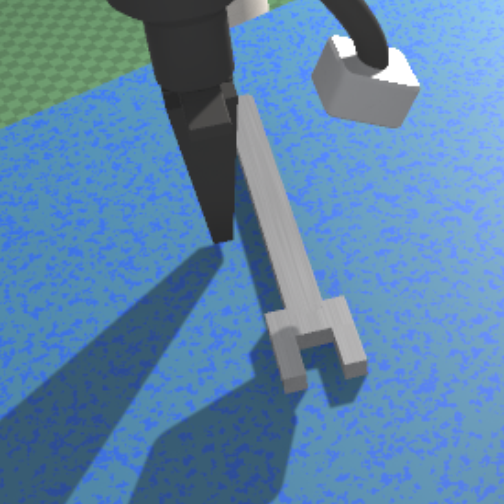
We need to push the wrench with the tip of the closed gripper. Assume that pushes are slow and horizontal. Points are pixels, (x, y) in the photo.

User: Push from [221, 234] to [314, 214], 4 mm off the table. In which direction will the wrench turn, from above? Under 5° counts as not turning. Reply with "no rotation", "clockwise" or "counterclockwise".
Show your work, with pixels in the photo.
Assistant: In the photo, it goes mostly right.
The center of mass is at [280, 234].
The push's line passes above the center of mass.
Pushing right, above the center of mass, turns it clockwise.
Answer: clockwise
